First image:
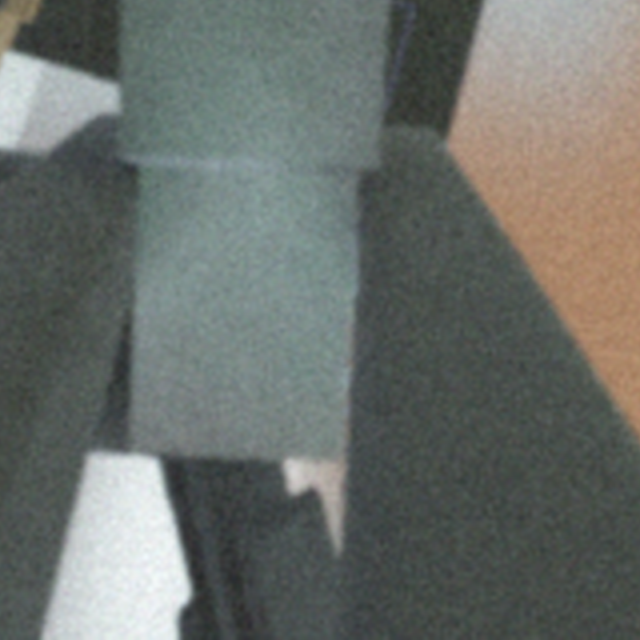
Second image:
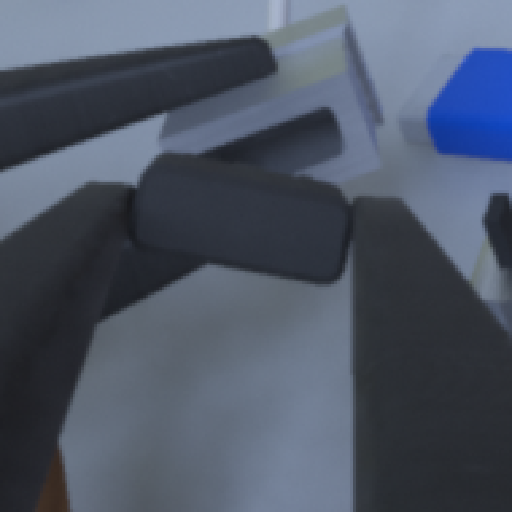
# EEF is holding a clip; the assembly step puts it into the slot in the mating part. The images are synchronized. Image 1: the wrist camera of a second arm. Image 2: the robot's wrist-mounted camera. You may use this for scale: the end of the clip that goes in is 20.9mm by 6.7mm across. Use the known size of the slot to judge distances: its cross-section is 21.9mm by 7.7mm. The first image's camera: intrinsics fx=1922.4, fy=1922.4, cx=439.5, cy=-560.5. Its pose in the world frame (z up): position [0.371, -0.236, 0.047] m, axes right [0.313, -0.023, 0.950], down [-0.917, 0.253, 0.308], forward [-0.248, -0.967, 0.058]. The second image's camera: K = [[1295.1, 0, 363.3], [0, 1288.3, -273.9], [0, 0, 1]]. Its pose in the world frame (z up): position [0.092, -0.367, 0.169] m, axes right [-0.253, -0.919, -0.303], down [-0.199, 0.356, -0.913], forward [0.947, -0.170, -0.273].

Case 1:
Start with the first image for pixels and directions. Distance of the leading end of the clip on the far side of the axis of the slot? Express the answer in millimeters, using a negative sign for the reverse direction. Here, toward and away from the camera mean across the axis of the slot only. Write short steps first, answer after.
The first image: tip at [230, 450], slot at [254, 336]
The second image: tip at [243, 188], slot at [269, 154]
Let g be the gap along the axis, d the offset away from the first image's camera, and s the offset to the right in the first image
s ≈ -1.4 mm
In the first image it looks 8.0 mm out along the axis: 0.84 g - 0.54 d = 8.0
In the second image it looks -3.3 mm across the axis (right is positive): 0.94 d - 0.35 s = -3.3
Solving: g = 6.9 mm, d = -4.0 mm
Answer: -4.0
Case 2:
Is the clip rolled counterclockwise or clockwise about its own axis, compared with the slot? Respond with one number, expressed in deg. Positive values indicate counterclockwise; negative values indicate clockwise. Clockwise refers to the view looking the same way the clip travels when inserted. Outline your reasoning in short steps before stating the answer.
Across its tip, its midline runs from [191, 472] to [268, 428]
Matched to the slot, that would run from [187, 456] to [273, 444]
So it's rolled about 32° clockwise
Answer: -32
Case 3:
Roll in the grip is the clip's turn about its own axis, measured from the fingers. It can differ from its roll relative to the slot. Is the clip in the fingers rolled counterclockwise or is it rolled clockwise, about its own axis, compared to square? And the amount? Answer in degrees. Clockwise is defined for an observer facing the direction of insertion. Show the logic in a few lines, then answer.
Across its tip, its midline runs from [191, 472] to [268, 428]
Square in the fingers, that would run from [189, 469] to [270, 431]
So it's rolled about 8° clockwise
Answer: Clockwise, 8 degrees
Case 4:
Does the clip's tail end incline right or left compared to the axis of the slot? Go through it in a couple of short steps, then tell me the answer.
Tip at [230, 450]
10 mm back along its center line: [253, 554]
If it were straight, that would be at [224, 567]
The difference has a component of 28.3 px right
At about 12.77 px/mm, that's 28.3 / 12.77 = 2.2 mm
Its tail end leans asin(2.2 / 10) = 13° that way, so its tip points left
Answer: Right
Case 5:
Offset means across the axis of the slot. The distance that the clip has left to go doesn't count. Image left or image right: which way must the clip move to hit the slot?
Image right
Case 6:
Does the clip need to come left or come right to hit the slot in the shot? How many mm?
Right, 1.4 mm
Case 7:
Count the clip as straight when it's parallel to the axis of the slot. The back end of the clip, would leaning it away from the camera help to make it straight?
No
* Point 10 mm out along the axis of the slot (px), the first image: [248, 452]
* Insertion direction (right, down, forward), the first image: [0.06, -0.99, -0.13]
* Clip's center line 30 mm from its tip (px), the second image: [242, 214]
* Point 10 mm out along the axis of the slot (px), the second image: [268, 178]
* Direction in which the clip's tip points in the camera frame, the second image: [-0.08, 0.24, 0.97]
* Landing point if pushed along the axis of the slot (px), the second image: [245, 171]
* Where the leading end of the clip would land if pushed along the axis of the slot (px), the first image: [234, 367]
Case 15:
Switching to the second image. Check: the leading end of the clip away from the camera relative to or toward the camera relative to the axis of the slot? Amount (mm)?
Away, 2.9 mm
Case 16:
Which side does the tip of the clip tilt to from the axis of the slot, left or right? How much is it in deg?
Left, 1 degree
